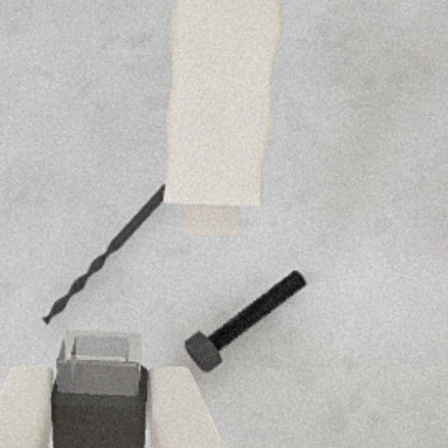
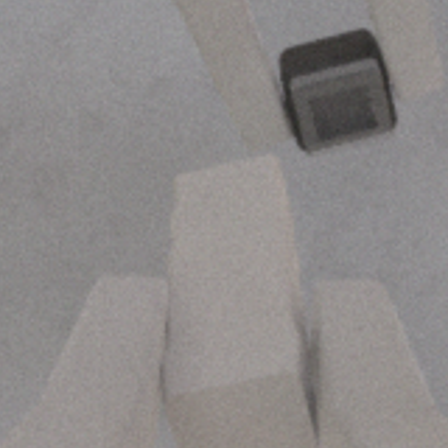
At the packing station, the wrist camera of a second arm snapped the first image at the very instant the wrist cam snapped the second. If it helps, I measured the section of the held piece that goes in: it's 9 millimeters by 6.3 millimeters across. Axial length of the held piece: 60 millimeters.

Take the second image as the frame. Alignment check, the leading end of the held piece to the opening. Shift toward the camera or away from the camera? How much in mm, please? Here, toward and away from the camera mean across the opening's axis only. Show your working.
The second image: tip at (233, 188), opening at (343, 113)
The first image: tip at (209, 231), opening at (100, 346)
Let g be the gap along the axis, d the offset away from the second image's camera, and s the offset to the right in the second image
s ≈ -18.5 mm
In the second image it looks 6.1 mm out along the axis: 0.27 g + 0.95 d + 0.17 s = 6.1
In the first image it looks 19.4 mm out along the axis: 0.87 g + 0.47 d + 0.12 s = 19.4
Solving: g = 23.1 mm, d = 3.2 mm
Answer: Toward, 3.2 mm
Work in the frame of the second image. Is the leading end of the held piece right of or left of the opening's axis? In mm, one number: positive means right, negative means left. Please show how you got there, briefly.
Tip at (233, 188), opening at (343, 113)
Gap along the axis ≈ 22.9 mm
Pushed straight in, it lands at (235, 144)
Its miss has a component of 110.2 px left
Scale that way ≈ 5.95 px/mm
Offset = 110.2 / 5.95 = 18.5 mm
Answer: -18.5
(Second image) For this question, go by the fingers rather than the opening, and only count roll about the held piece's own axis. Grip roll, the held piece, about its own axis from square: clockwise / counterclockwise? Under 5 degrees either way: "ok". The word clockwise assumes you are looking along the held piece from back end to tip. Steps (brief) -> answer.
Across its tip, its midline runs from (206, 194) to (261, 182)
Square in the fingers, that would run from (205, 188) to (262, 188)
So it's rolled about 14° counterclockwise
Answer: Counterclockwise
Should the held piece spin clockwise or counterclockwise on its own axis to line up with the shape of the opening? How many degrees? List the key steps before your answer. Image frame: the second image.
Across its tip, its midline runs from (206, 194) to (261, 182)
Matched to the opening, that would run from (206, 195) to (261, 181)
So it's rolled about 2° clockwise
Answer: Counterclockwise, 2 degrees
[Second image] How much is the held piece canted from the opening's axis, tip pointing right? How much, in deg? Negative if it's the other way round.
-1
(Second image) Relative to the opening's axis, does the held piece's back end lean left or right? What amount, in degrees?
Right, 1 degree
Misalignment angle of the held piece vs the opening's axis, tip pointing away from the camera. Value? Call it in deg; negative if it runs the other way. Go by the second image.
-6
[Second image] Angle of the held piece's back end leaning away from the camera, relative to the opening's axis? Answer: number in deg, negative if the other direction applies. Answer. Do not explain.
+6
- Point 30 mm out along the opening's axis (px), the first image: (99, 187)
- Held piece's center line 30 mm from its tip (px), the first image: (224, 32)
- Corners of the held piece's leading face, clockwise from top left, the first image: (184, 226), (233, 227), (235, 236), (183, 234)
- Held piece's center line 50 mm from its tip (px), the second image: (240, 375)
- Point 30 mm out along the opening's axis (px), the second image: (358, 169)
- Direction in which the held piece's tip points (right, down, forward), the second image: [-0.05, -0.51, 0.86]
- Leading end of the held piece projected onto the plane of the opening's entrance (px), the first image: (199, 348)
